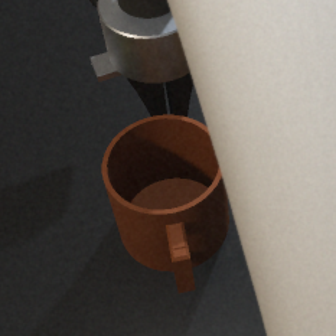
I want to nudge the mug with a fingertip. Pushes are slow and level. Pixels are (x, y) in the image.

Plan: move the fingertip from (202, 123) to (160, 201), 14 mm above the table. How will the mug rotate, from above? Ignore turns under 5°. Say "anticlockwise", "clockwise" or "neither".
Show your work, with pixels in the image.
In the image, it goes mostly down.
The center of mass is at (171, 205). Projected to the push's height, it's at (173, 219).
The push's line passes left of the center of mass.
Pushing down, left of the center of mass, turns it counterclockwise.
Answer: anticlockwise
